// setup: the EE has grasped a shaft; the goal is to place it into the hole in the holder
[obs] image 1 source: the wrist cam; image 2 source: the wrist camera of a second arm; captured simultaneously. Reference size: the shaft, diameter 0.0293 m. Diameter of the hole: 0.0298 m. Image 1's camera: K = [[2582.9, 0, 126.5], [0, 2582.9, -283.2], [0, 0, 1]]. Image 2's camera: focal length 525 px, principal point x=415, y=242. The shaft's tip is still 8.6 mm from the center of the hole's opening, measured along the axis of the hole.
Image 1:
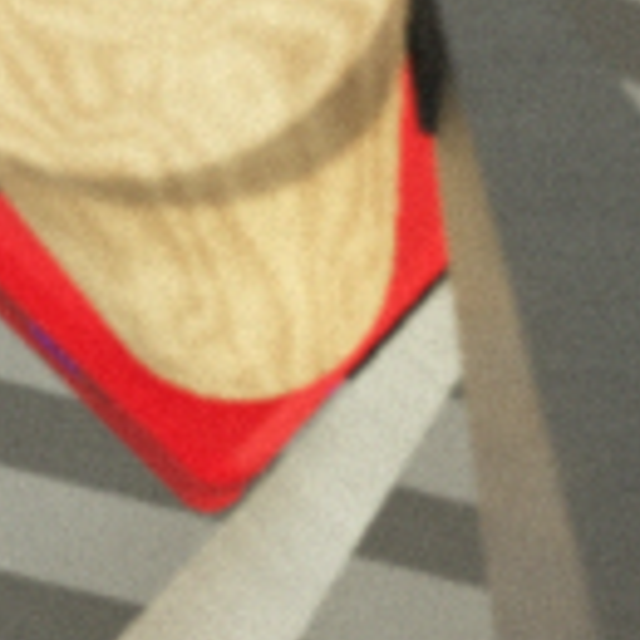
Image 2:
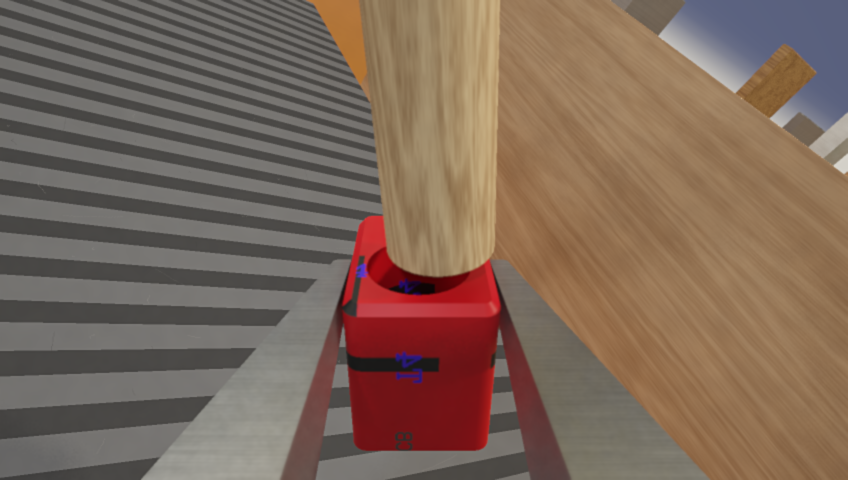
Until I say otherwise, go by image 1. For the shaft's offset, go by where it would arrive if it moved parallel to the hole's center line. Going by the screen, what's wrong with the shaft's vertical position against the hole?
It's low
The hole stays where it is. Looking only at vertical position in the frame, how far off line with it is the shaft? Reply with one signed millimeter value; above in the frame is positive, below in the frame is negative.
-6.2 mm
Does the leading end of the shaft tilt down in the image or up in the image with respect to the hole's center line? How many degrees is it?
0 deg
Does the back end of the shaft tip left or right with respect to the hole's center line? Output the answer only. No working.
Left
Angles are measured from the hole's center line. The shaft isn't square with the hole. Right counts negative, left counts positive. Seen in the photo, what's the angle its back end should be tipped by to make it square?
-5°
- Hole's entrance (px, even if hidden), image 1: x=214, y=193
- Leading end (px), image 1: x=240, y=243
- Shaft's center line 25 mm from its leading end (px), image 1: x=226, y=201
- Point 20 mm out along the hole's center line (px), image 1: x=221, y=157
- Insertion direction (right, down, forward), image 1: [0.00, 0.34, 0.94]
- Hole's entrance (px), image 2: x=418, y=265
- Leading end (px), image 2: x=440, y=244
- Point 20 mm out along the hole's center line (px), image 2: x=418, y=201
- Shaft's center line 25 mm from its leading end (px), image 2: x=436, y=159
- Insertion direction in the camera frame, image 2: [0.00, 0.87, 0.49]
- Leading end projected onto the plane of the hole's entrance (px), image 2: x=439, y=270
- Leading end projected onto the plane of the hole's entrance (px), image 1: x=236, y=256
